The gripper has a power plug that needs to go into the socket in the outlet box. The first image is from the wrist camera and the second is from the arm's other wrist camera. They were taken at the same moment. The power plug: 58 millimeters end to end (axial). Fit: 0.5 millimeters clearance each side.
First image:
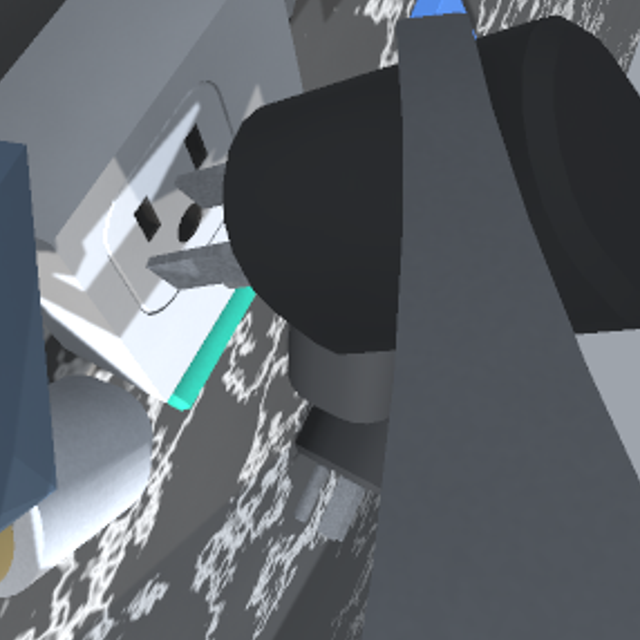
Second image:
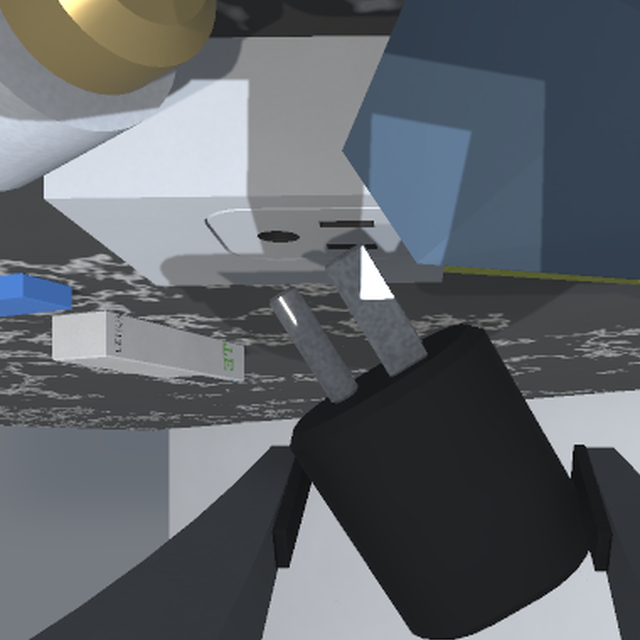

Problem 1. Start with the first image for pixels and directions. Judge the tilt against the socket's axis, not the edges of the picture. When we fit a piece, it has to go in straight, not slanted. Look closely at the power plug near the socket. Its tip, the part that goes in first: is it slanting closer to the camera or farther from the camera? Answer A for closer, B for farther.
B
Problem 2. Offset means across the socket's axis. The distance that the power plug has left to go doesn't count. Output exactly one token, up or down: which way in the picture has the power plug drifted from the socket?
down
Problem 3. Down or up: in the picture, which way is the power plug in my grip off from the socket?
down
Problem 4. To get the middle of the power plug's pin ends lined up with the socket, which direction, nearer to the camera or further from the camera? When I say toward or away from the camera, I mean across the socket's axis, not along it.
Further
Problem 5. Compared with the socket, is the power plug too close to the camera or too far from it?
Too close
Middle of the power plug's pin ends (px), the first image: (200, 251)
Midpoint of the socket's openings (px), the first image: (181, 202)
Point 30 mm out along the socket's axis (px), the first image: (371, 284)
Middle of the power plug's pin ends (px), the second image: (314, 271)
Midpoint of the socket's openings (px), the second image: (316, 236)
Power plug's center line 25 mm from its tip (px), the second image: (401, 412)
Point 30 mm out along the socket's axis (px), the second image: (318, 429)
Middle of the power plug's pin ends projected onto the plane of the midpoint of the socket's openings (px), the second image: (313, 225)
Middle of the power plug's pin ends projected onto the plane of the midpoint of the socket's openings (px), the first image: (159, 233)
